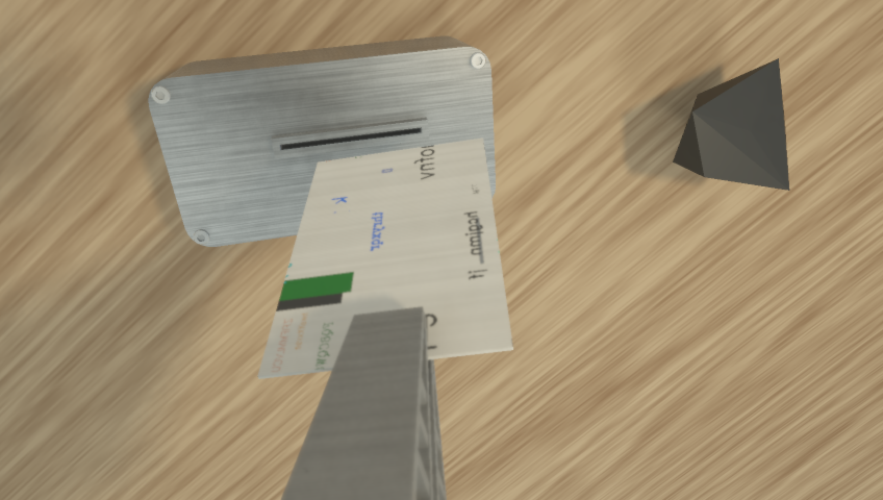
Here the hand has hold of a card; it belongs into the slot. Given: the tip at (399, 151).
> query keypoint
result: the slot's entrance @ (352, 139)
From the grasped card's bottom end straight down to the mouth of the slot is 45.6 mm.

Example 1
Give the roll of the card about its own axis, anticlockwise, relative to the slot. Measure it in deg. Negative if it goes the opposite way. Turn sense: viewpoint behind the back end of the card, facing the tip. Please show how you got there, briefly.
Across its tip, its midline runs from (322, 162) to (478, 139)
Matched to the slot, that would run from (320, 155) to (479, 146)
So it's rolled about 6° anticlockwise
So: 6
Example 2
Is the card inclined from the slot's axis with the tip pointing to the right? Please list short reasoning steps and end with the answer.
Tip at (399, 151)
50 mm back along its center line: (391, 251)
If it were straight, that would be at (423, 206)
The difference has a component of 32.0 px to the left
At about 3.99 px/mm, that's 32.0 / 3.99 = 8.0 mm
Its back end leans asin(8.0 / 50) = 9° that way, so its tip points to the right
So: Yes
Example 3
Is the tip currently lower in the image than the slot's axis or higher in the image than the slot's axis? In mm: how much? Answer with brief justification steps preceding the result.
Tip at (399, 151), slot at (352, 139)
Gap along the axis ≈ 45.6 mm
Pushed straight in, it lands at (385, 119)
Its miss has a component of 17.7 px toward the top of the picture
Scale that way ≈ 2.54 px/mm
Offset = 17.7 / 2.54 = 7.0 mm
So: 7.0 mm higher
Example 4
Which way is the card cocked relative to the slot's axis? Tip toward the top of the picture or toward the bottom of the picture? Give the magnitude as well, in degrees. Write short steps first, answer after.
Tip at (399, 151)
50 mm back along its center line: (391, 251)
If it were straight, that would be at (423, 206)
The difference has a component of 47.1 px toward the bottom of the picture
At about 3.69 px/mm, that's 47.1 / 3.69 = 12.8 mm
Its back end leans asin(12.8 / 50) = 15° that way, so its tip points toward the top of the picture
So: 15 deg up
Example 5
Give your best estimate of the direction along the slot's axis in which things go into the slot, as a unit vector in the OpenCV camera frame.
[-0.18, -0.42, 0.89]
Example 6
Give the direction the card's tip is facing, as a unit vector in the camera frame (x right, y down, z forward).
[-0.02, -0.64, 0.77]
